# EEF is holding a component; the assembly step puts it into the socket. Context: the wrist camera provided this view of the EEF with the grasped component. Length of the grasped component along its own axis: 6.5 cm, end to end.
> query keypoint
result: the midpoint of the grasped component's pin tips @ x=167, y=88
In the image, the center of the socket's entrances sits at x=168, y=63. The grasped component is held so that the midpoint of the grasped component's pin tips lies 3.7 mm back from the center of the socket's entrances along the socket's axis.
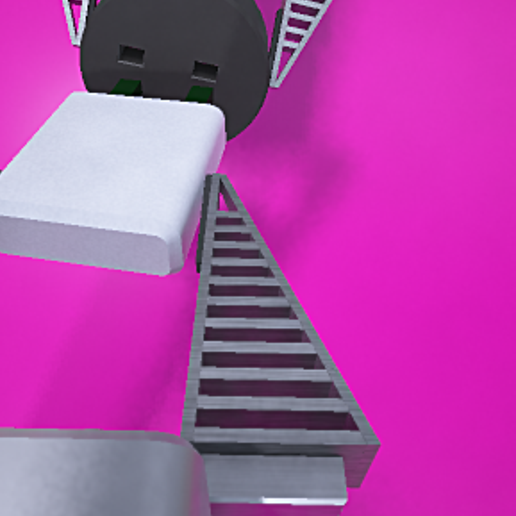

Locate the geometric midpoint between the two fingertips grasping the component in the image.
x=107, y=178

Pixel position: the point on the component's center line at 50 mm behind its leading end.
x=103, y=195

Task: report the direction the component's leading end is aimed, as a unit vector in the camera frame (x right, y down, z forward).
[0.16, -0.64, 0.75]

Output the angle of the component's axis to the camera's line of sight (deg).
34°

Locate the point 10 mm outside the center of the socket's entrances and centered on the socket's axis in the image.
x=164, y=79

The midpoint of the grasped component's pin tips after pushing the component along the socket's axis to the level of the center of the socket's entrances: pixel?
x=169, y=82

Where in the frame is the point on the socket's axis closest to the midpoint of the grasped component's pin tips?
x=167, y=69

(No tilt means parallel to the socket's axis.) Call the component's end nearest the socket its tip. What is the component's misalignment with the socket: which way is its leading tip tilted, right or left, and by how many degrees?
Right, 9 degrees

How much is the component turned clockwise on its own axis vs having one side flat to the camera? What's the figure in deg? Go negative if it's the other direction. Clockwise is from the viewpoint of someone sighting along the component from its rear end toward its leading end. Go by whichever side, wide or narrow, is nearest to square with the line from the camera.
-31

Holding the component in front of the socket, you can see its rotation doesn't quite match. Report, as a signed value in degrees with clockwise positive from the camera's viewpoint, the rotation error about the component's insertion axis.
-12 degrees

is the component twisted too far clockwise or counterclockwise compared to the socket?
counterclockwise

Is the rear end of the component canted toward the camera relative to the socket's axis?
no

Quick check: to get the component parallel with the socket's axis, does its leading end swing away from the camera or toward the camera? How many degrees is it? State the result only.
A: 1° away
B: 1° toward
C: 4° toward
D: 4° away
D

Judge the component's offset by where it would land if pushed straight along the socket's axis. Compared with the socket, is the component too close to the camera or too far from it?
Too far

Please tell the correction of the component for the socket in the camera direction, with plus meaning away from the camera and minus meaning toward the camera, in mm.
-5.9 mm

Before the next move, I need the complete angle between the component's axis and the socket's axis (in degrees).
9°
